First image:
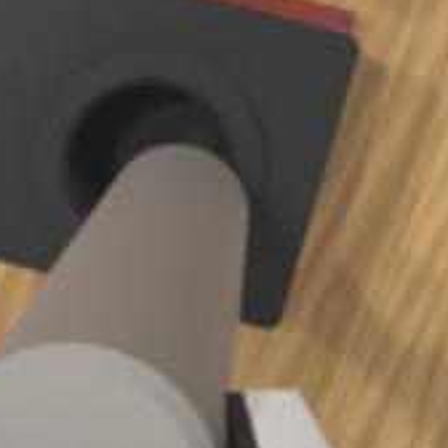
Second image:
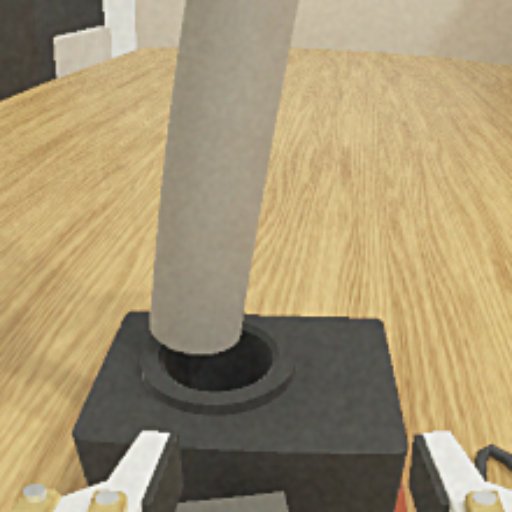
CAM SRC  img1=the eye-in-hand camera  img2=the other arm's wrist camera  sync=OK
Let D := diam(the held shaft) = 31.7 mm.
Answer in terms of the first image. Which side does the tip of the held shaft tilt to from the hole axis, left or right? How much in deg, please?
Right, 9.4°
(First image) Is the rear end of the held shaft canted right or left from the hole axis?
Left
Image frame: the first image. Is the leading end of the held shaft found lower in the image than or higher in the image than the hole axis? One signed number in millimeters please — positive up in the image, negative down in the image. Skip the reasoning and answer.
-10
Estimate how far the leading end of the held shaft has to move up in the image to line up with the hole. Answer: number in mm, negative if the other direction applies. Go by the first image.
10
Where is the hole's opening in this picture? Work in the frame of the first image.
(148, 165)
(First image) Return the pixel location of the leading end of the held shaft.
(178, 211)
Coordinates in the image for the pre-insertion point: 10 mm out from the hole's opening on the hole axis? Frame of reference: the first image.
(150, 173)
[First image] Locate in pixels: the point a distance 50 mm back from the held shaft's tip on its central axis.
(155, 273)
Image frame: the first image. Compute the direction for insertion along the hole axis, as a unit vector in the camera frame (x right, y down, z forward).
[0.00, -0.13, 0.99]
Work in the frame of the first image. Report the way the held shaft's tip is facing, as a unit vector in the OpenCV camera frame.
[0.17, -0.13, 0.98]
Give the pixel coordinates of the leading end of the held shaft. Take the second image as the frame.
(194, 332)
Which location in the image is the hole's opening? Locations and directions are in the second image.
(218, 352)
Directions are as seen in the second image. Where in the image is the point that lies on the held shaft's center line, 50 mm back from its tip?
(211, 196)
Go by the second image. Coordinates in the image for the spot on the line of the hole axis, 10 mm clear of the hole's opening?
(216, 328)
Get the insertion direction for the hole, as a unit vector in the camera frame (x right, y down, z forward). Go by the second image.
[-0.02, 0.87, 0.49]
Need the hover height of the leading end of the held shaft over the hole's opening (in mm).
2 mm
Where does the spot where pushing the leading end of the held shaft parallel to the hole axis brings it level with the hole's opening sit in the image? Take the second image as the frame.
(195, 338)
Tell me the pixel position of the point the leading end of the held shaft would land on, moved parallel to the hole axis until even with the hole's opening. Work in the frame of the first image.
(177, 209)
